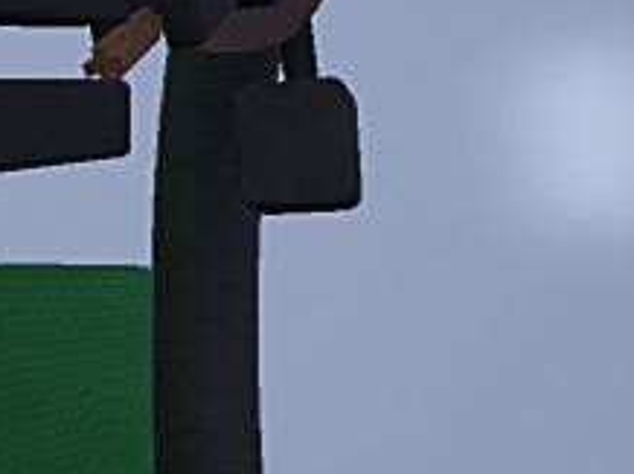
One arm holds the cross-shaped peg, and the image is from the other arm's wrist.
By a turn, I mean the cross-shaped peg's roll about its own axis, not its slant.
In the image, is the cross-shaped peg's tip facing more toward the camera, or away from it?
Toward
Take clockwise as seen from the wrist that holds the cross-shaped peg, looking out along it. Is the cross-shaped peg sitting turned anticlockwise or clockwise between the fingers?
Clockwise
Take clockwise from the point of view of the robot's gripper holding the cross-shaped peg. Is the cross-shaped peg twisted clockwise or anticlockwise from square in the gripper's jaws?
Clockwise
